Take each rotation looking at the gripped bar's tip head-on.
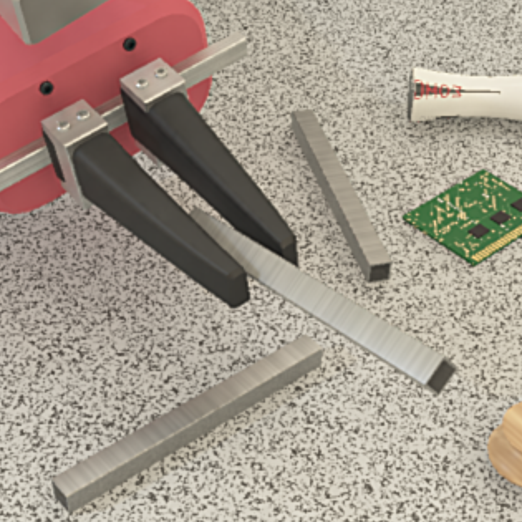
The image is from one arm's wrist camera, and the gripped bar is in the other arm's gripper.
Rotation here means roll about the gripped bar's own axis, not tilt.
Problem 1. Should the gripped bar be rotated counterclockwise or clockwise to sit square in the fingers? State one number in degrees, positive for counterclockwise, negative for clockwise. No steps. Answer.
-29
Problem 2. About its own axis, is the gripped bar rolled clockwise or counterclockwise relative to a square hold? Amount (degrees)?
29° counterclockwise
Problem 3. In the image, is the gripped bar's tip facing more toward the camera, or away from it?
Toward
